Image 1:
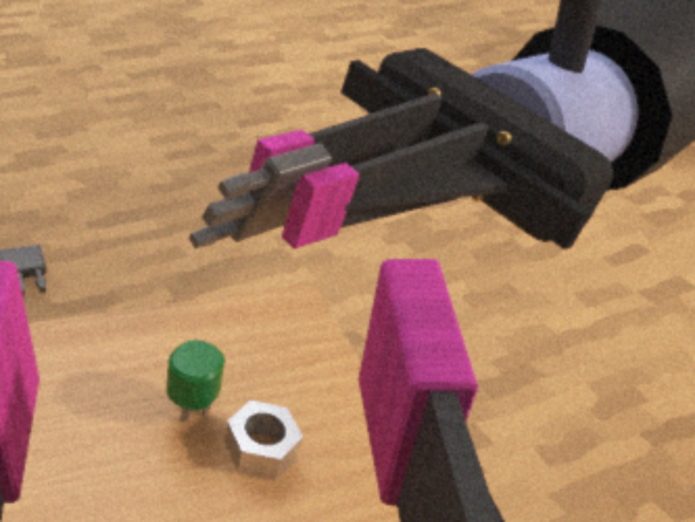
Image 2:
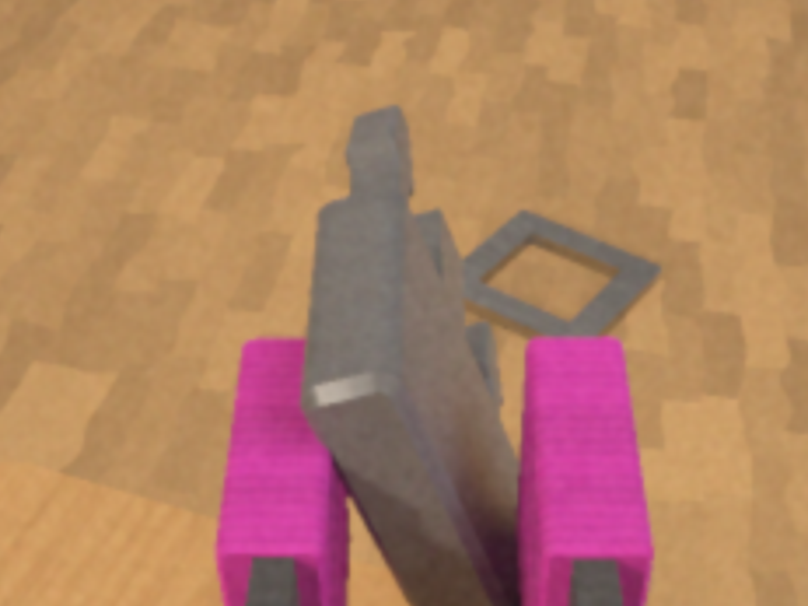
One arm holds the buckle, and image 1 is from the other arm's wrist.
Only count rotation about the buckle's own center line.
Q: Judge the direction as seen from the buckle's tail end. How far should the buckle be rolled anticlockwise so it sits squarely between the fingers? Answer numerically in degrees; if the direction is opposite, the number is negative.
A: -18.0
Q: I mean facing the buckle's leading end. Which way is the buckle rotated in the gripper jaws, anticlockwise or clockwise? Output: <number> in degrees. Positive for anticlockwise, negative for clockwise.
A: -18.0
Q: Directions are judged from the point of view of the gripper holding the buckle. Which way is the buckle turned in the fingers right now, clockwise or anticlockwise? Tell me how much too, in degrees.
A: 18.0 deg anticlockwise
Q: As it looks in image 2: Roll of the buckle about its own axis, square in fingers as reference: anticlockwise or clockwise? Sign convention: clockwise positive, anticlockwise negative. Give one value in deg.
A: -18.0
